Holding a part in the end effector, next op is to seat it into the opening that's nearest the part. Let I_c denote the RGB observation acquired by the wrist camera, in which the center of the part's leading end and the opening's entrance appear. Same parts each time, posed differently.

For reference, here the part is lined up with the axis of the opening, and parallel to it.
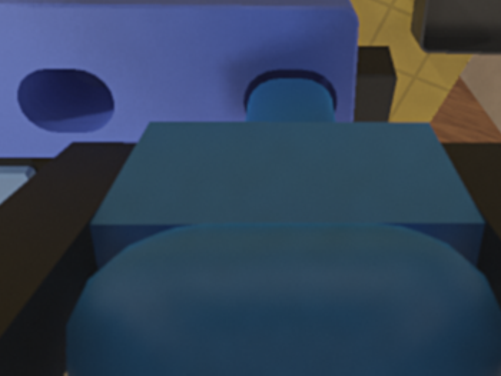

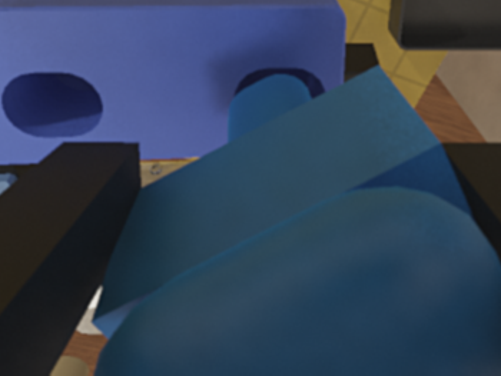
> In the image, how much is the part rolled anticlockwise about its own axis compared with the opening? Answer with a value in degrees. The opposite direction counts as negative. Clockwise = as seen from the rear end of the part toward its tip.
27
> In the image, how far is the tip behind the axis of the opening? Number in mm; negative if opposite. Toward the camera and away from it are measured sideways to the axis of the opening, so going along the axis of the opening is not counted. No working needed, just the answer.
-0.4
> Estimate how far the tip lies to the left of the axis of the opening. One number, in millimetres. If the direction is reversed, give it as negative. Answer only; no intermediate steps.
2.6
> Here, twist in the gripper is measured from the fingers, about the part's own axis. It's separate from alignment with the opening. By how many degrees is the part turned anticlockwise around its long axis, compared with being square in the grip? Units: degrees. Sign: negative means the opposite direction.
27
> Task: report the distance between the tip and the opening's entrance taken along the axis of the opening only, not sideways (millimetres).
3.2 mm

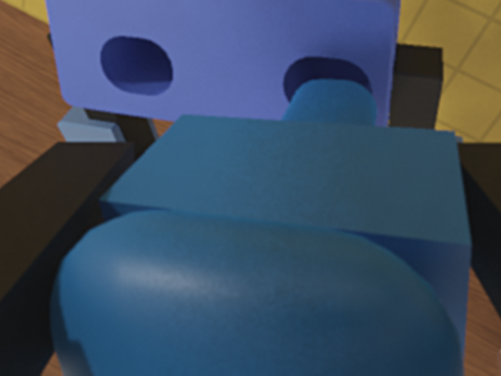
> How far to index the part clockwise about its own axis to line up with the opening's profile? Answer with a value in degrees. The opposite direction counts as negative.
5
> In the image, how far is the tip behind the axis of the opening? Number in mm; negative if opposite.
0.2
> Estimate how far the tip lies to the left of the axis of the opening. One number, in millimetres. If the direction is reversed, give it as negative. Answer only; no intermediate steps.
-3.3
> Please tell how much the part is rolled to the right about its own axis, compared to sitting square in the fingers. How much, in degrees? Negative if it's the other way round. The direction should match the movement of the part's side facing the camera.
-5
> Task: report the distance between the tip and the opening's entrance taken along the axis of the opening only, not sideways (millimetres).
5.6 mm

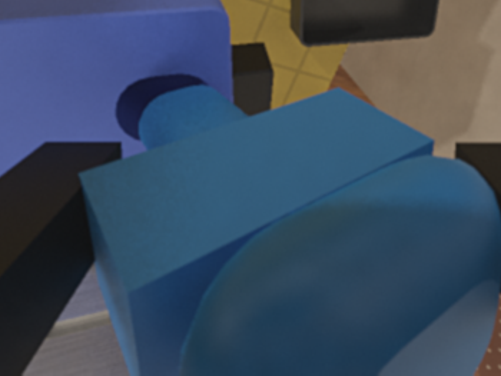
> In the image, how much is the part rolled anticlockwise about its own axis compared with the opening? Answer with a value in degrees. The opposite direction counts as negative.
0
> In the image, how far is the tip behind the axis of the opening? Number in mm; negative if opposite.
-0.1
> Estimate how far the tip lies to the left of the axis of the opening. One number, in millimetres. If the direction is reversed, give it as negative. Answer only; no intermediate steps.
-3.0
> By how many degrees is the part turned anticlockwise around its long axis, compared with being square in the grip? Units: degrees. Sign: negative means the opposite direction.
0
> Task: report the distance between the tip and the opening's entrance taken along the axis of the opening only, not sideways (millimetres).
4.9 mm

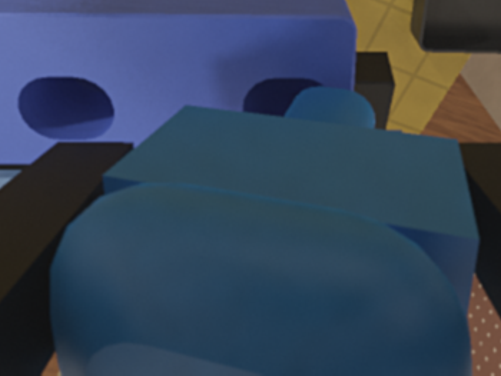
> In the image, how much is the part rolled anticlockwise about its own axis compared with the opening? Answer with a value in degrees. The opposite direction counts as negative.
0
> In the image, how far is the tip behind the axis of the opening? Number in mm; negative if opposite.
0.8
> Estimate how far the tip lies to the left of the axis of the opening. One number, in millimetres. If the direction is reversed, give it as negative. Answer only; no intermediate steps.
-10.0
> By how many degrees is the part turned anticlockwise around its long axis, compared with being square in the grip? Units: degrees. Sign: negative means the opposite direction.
-1
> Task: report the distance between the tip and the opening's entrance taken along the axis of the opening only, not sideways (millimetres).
2.5 mm

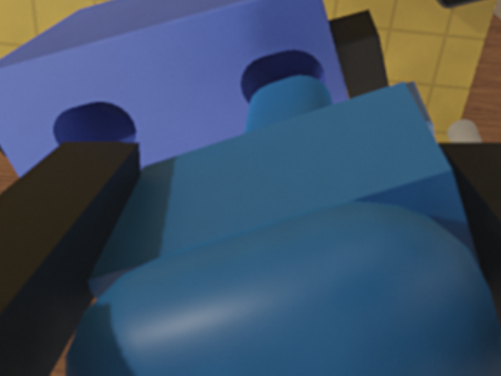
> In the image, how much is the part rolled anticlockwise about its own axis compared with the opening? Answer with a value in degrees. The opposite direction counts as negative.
4
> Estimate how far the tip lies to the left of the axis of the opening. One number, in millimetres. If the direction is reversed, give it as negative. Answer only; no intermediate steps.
-1.9
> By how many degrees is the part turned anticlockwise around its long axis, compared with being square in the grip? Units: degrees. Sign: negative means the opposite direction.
21
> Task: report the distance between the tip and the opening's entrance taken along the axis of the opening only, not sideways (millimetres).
11.8 mm

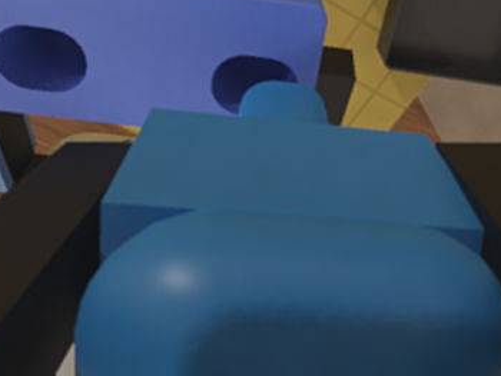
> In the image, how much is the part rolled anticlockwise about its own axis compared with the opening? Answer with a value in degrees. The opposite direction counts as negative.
1
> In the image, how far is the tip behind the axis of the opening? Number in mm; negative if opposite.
0.3
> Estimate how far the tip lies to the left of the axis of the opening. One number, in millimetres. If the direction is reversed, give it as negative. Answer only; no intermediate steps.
-6.8
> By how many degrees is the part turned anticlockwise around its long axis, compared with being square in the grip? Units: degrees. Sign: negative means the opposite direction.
-8
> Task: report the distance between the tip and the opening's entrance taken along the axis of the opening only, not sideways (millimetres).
9.6 mm

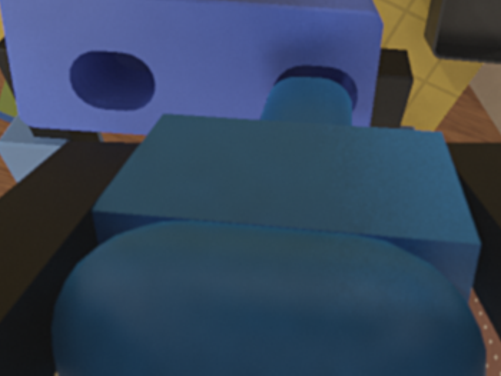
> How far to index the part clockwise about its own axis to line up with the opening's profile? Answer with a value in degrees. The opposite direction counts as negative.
3
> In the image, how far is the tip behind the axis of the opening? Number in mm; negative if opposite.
-3.5
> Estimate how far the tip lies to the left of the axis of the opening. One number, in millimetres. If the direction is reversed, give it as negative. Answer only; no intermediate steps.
1.4
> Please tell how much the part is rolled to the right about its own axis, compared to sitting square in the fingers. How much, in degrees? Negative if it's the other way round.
0
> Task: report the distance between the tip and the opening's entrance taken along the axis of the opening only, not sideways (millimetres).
10.4 mm
